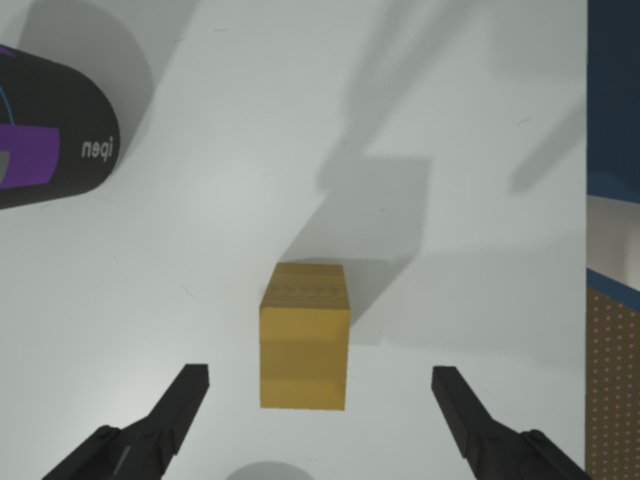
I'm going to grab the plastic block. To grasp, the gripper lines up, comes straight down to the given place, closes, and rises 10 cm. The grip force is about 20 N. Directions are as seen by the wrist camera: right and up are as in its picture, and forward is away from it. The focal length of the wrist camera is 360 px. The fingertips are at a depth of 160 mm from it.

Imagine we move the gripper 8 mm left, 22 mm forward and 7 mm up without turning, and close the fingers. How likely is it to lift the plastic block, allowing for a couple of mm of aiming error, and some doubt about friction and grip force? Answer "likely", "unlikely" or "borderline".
likely
